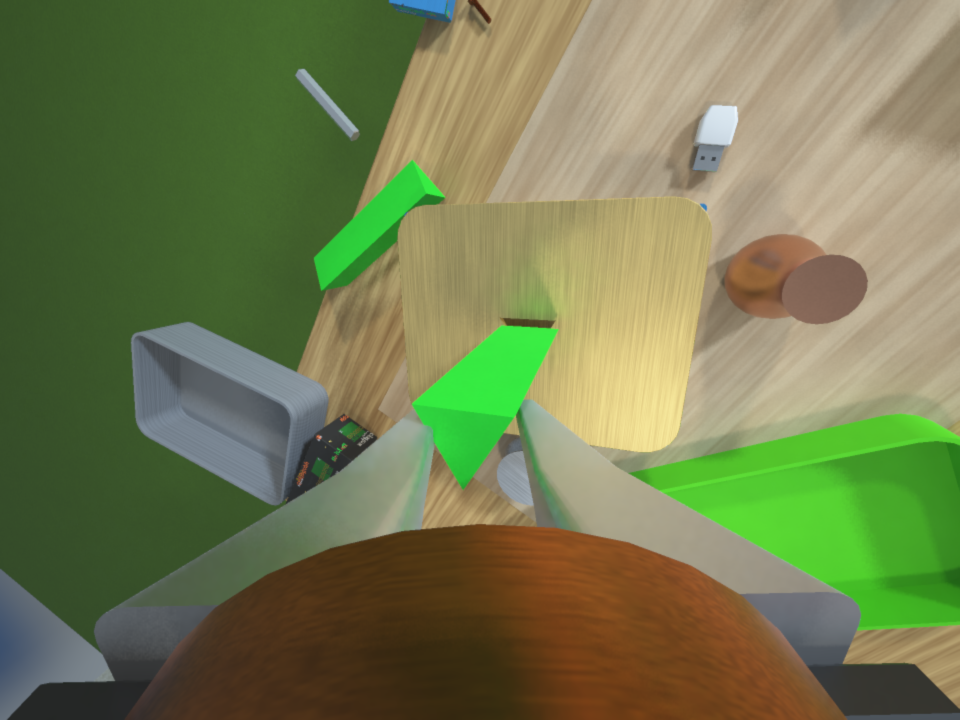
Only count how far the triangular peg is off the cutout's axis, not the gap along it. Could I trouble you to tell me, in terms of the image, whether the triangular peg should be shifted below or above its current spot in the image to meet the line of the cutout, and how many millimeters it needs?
Above, 1.8 mm

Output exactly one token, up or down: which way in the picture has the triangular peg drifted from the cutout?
down

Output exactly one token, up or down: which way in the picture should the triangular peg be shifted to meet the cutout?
up

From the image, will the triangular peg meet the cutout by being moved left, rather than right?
Yes

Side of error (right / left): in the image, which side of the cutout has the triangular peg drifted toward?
Right
